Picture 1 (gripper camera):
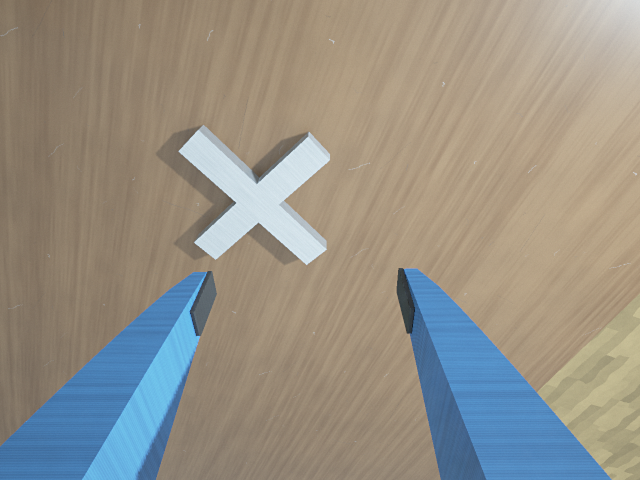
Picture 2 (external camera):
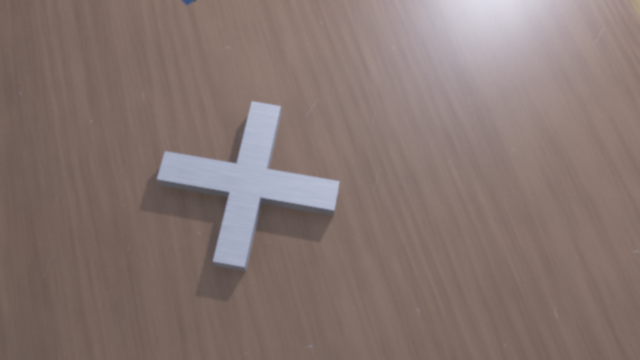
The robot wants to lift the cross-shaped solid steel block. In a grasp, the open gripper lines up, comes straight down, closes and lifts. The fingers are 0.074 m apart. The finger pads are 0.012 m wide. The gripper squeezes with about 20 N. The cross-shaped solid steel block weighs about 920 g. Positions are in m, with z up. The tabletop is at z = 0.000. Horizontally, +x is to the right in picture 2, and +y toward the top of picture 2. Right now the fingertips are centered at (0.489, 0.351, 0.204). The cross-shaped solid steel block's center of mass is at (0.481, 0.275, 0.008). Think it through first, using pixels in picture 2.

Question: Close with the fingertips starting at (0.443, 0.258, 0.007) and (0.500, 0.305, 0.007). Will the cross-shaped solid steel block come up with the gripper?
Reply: Open fingertips: (204, 202) and (271, 152)
Their height above the table: 0.007 m
Way in: a finger hits the cross-shaped solid steel block at (271, 148).
Answer: No.
